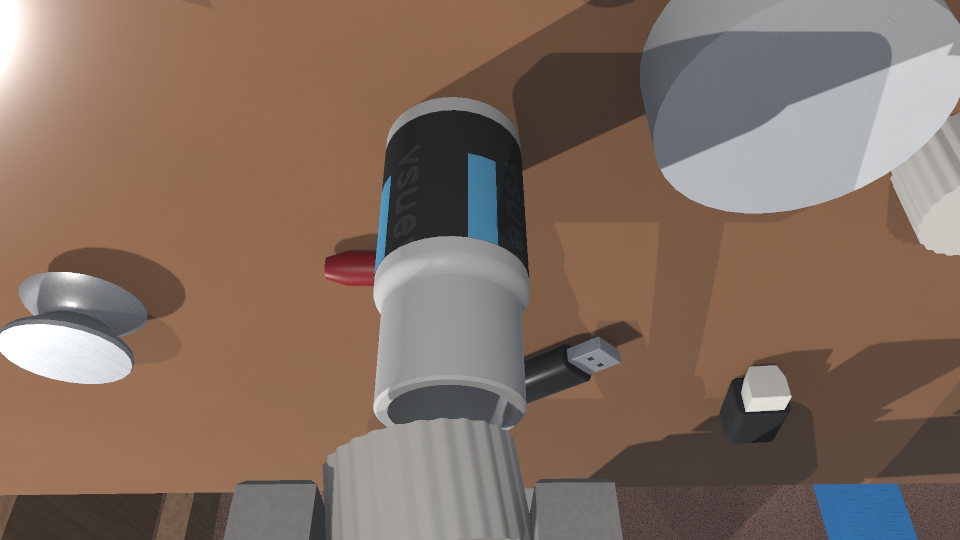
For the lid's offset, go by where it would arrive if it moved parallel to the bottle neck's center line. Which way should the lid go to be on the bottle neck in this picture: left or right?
right
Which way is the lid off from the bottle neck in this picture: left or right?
left
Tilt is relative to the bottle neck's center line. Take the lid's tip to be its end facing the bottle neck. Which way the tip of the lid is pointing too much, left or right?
It points too much to the left.
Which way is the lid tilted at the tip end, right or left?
Left
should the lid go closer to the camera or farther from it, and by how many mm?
farther from the camera, 1.9 mm
